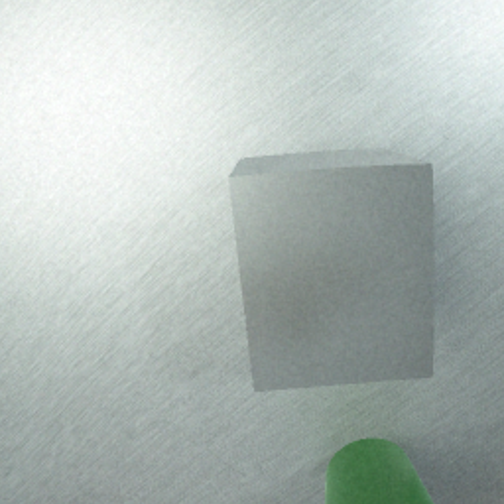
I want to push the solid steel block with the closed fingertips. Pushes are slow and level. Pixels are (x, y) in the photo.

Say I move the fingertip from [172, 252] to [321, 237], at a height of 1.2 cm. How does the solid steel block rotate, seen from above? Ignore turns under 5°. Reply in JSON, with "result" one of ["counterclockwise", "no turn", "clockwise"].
{"result": "no turn"}
